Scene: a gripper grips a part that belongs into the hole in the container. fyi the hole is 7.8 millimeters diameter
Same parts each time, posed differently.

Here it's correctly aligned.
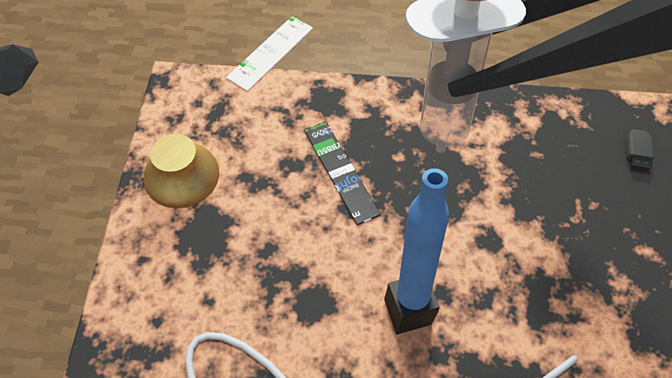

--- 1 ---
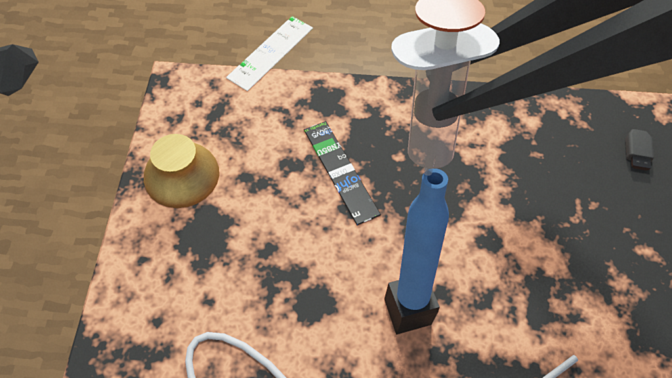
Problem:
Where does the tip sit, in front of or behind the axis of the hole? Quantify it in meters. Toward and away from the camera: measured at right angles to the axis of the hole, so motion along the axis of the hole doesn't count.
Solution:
0.0026 m behind
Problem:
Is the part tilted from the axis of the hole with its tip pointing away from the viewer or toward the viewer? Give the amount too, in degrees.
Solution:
4 degrees toward
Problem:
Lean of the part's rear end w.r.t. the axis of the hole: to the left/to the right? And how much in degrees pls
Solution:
1 degree left

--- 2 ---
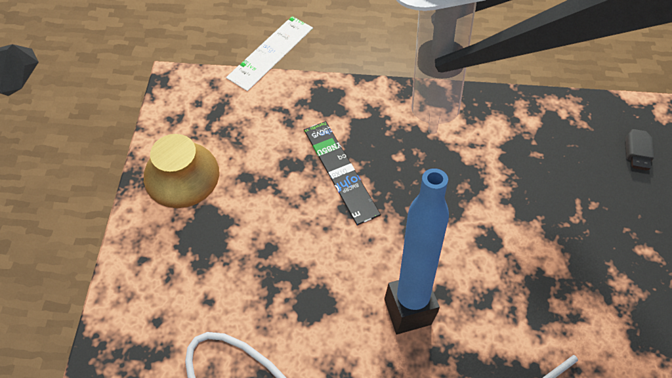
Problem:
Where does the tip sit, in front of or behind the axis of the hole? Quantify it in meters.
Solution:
0.0109 m behind
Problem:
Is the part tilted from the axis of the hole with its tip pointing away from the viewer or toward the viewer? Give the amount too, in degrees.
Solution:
4 degrees toward
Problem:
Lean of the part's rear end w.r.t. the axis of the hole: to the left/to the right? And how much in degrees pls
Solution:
2 degrees left

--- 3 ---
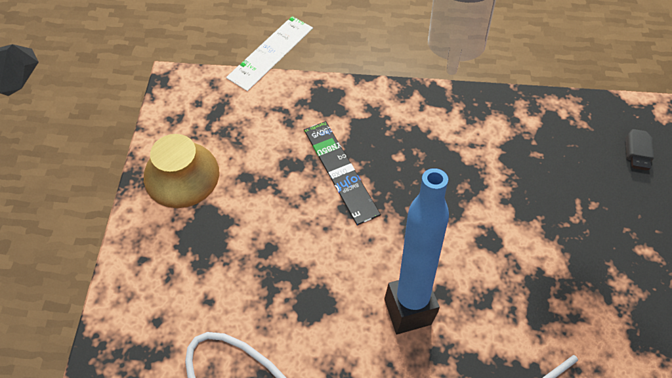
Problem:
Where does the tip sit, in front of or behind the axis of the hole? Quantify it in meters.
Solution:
0.0003 m in front
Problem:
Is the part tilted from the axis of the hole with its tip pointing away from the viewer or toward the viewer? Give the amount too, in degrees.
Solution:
0 degrees
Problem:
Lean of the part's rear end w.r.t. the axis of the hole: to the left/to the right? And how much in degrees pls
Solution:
0 degrees

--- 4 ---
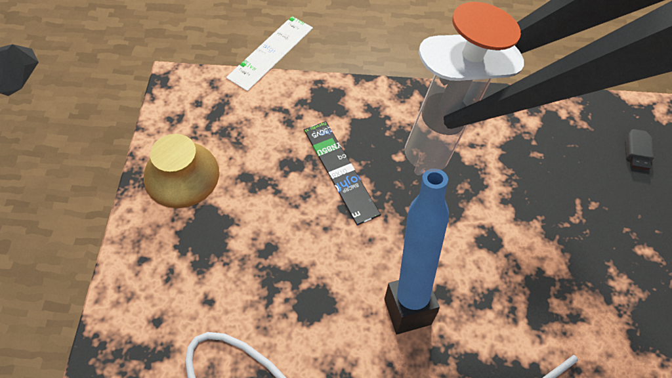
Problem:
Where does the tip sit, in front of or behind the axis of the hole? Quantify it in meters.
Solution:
0.0019 m behind
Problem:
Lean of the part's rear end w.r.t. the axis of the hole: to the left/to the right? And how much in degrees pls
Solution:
11 degrees right

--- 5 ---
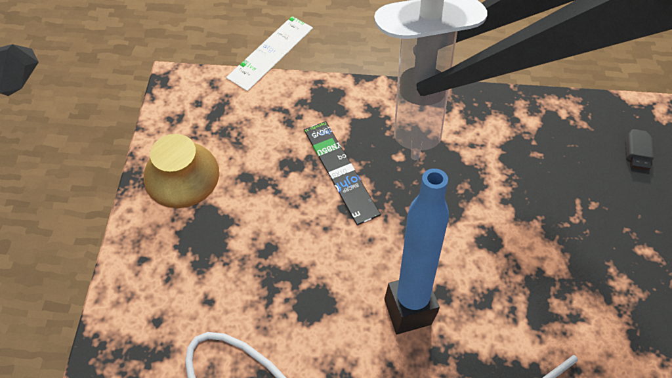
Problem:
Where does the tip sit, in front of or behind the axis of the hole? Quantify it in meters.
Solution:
0.0000 m
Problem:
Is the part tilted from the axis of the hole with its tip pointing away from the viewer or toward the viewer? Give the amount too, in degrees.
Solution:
6 degrees toward
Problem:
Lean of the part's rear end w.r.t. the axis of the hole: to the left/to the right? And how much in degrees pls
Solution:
1 degree left

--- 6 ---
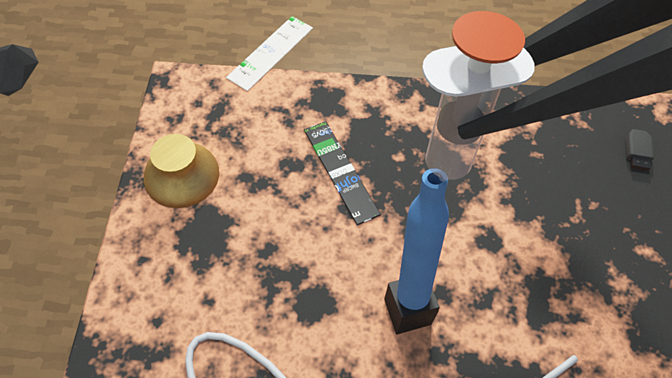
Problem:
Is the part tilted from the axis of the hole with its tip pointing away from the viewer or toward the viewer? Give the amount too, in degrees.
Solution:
3 degrees away
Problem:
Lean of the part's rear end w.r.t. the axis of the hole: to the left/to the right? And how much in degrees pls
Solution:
4 degrees right

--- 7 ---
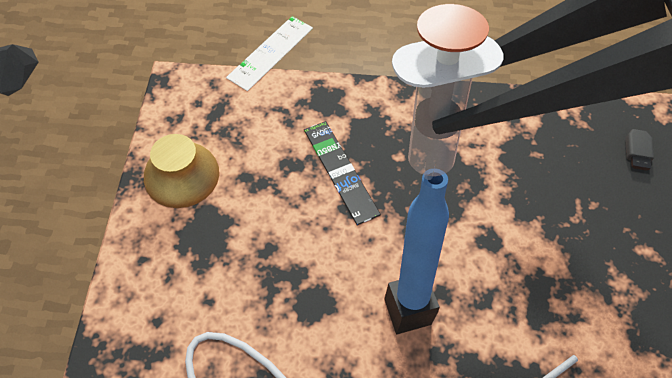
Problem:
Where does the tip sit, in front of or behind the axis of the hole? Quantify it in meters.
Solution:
0.0002 m behind
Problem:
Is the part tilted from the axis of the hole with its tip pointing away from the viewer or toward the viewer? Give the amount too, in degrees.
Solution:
1 degree away
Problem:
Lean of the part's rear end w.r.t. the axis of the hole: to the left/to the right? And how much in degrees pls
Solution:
0 degrees
